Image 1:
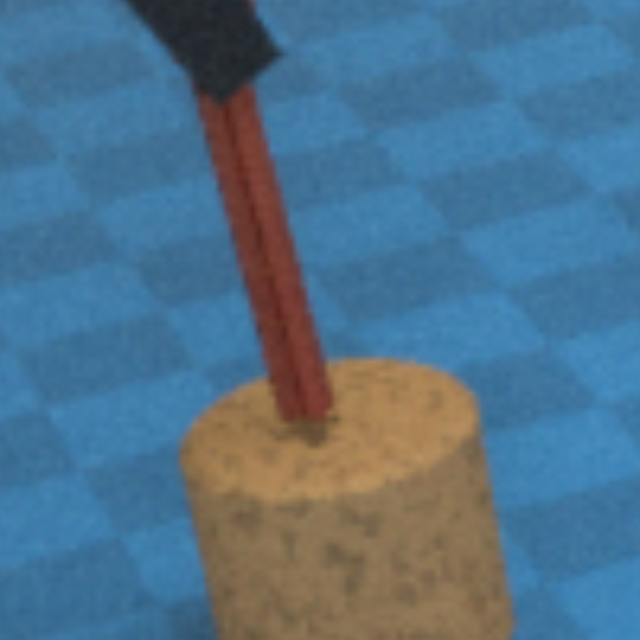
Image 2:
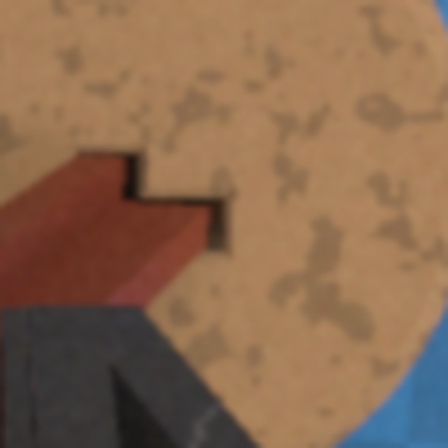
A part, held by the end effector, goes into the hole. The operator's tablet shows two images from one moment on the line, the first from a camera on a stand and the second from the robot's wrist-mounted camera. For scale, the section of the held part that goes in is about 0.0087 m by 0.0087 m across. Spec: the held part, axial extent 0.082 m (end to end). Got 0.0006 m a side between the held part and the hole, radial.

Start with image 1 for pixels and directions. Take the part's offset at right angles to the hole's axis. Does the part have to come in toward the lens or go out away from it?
in
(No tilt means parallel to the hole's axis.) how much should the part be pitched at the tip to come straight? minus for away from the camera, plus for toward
-13.3°
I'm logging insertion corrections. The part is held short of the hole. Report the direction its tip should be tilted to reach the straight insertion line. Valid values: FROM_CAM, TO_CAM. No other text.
FROM_CAM
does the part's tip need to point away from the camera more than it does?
yes
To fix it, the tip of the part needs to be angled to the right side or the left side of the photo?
It needs to be angled to the left side.
